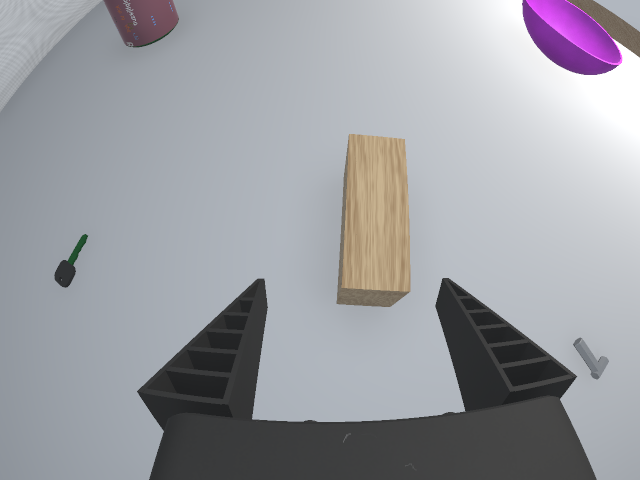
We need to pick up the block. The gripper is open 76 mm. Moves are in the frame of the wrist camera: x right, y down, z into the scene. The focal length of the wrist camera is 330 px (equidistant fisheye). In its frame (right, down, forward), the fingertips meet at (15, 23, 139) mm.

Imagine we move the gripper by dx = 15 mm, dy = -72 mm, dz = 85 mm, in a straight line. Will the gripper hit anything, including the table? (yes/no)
yes

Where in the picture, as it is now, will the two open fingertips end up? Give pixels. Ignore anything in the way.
(307, 169) and (415, 172)

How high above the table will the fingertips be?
10 mm

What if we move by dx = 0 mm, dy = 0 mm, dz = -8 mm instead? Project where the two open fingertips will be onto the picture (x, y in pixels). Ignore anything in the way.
(263, 296) and (445, 295)

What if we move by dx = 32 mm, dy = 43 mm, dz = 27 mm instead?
(337, 363) and (469, 356)
